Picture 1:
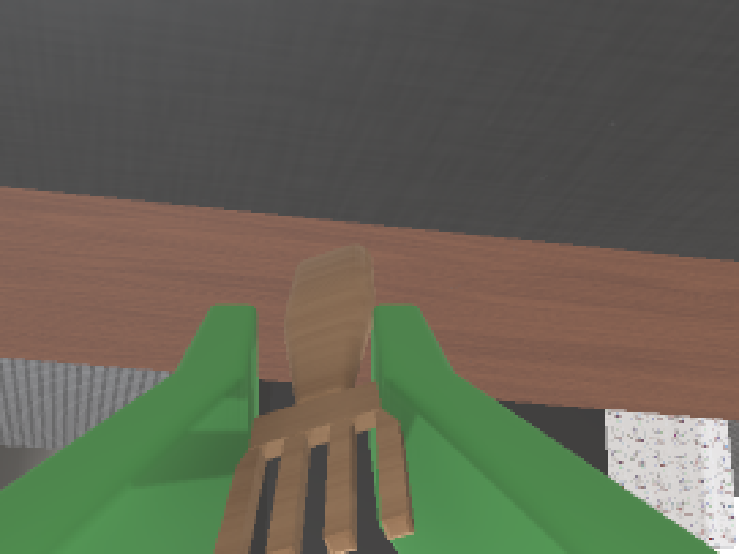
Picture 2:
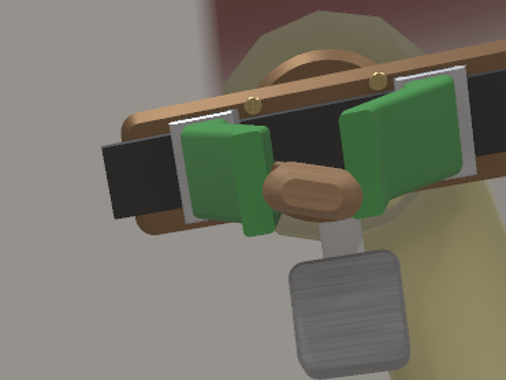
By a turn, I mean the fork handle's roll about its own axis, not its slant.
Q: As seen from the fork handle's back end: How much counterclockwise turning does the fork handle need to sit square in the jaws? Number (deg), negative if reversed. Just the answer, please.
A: -19
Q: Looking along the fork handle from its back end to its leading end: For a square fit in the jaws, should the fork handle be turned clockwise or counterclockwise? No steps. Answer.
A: Clockwise
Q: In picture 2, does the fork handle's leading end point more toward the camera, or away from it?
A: Toward
